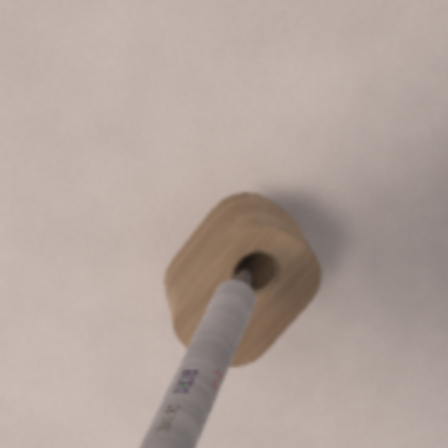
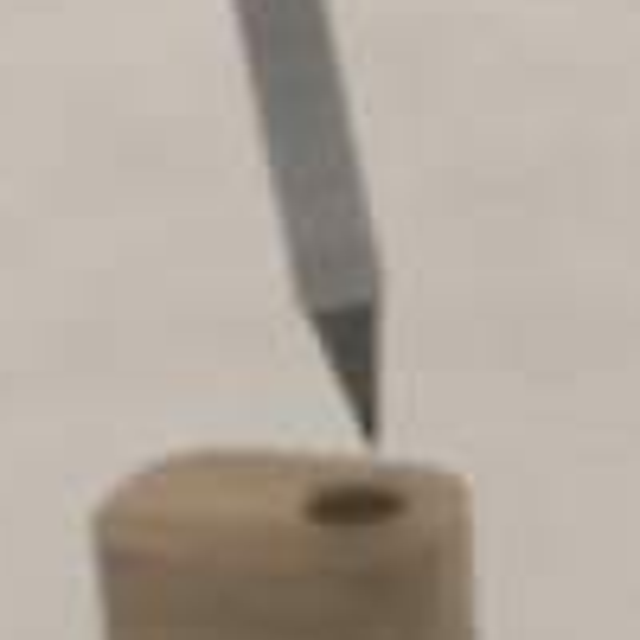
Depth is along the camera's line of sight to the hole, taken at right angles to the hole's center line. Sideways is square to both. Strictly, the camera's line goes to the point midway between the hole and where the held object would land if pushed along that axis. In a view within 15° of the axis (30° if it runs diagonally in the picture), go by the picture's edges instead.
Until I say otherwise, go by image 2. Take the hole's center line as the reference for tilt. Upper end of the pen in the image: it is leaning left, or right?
left

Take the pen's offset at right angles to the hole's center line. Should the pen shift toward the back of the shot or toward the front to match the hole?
Toward the front

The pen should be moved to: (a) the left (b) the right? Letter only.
a

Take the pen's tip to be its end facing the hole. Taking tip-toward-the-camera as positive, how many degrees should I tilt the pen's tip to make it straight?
-20 degrees

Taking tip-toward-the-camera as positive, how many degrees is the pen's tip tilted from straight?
20 degrees
